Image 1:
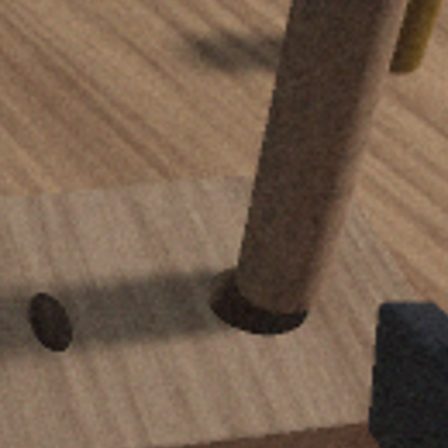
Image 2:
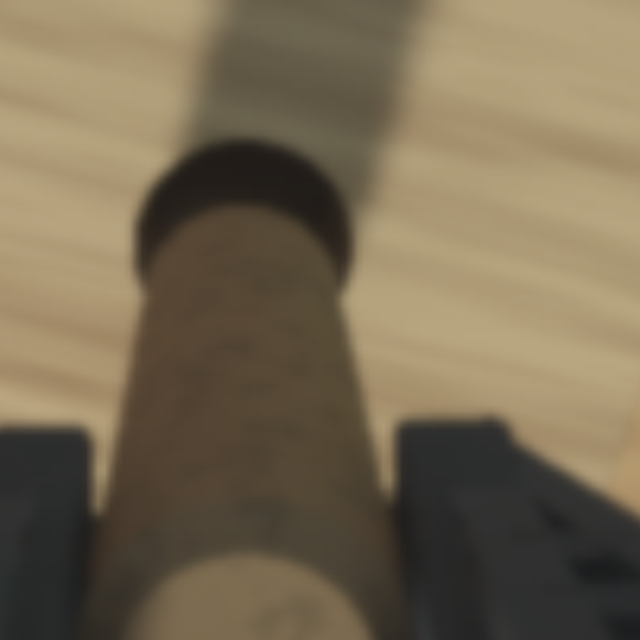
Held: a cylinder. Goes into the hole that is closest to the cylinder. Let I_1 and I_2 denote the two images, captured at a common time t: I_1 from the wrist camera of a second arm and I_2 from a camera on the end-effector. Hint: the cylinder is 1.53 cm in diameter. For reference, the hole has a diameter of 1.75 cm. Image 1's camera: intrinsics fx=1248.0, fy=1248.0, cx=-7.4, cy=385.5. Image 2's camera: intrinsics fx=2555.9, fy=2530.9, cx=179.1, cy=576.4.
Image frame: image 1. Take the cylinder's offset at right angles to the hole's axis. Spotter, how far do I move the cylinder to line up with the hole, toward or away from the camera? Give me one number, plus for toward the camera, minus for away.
+2.7 mm
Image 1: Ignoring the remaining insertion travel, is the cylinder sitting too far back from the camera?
Yes.
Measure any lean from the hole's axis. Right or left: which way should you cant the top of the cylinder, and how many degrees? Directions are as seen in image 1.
Right, 2 degrees
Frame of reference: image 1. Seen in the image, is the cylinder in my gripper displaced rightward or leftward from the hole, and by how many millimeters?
Rightward, 2.8 mm
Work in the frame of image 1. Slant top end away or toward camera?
away
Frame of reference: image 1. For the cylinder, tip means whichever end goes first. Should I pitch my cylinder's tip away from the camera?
No.
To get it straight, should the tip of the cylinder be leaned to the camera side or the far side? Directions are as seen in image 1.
Lean it 2° to the camera side.
